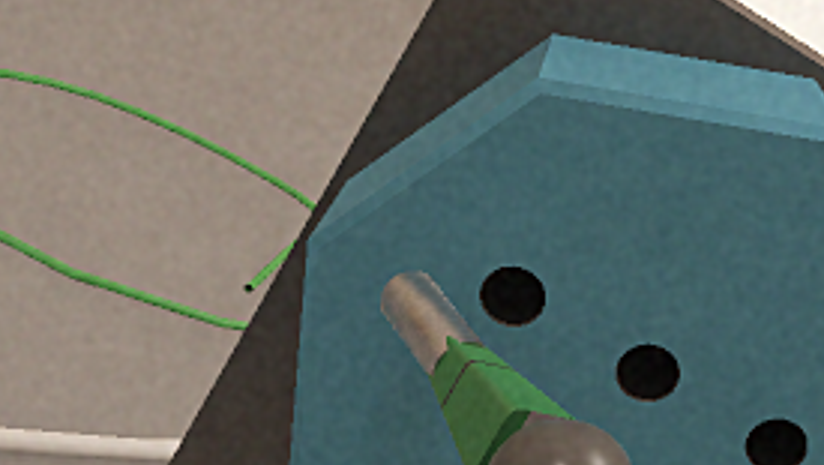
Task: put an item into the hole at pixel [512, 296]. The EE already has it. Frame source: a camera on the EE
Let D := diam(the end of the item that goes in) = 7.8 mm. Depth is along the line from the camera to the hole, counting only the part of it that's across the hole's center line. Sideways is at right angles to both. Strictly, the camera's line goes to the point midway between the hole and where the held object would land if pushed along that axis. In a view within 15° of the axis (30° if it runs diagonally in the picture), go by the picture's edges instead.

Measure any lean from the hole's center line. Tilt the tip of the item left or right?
Right

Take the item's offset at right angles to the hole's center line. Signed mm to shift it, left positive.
-13.6 mm
